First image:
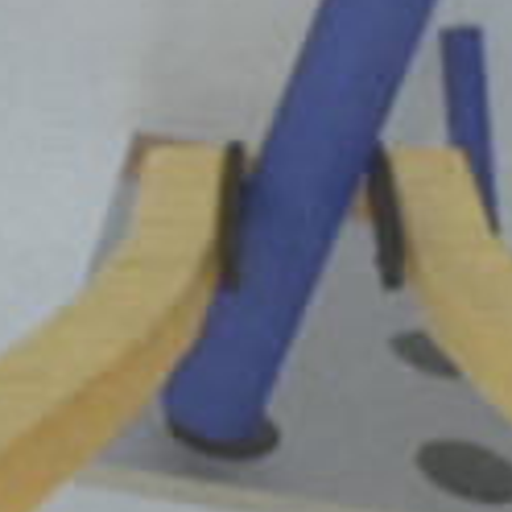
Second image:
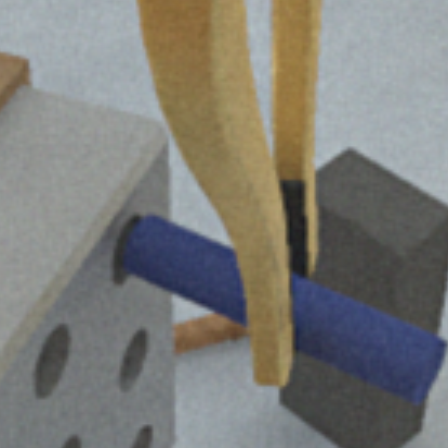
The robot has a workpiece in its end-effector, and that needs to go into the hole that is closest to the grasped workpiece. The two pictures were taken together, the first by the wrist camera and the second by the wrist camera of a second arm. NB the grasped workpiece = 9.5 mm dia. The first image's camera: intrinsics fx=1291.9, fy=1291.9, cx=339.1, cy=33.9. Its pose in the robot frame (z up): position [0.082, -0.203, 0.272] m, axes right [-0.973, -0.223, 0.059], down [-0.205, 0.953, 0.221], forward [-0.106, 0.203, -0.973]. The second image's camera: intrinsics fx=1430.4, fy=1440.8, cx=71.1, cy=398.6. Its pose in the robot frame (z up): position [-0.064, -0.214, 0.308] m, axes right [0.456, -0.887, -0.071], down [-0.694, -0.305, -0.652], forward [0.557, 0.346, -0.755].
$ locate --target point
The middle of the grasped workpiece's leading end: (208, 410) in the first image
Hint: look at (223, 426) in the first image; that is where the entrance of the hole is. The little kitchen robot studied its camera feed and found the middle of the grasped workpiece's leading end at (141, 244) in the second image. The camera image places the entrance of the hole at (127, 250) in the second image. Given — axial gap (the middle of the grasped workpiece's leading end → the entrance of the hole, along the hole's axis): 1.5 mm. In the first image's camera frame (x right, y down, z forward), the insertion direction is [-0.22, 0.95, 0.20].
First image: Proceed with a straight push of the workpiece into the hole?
Not yet. Swing the workpiece's rear end 9° left, pivoting on its tip. Shift the workpiece 1.7 mm right. Then push it straight in.
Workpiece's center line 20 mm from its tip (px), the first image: (287, 219)
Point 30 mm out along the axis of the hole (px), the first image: (292, 123)
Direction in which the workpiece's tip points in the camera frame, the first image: [-0.37, 0.91, 0.19]
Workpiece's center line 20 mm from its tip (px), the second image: (258, 295)
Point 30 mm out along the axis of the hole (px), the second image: (320, 308)
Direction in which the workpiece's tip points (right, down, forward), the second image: [-0.80, -0.41, 0.43]
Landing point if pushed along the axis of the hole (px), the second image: (132, 241)
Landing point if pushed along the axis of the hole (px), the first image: (204, 424)
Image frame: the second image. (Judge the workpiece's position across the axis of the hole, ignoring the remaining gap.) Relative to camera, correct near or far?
Near
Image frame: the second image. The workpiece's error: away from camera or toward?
Away from the camera.
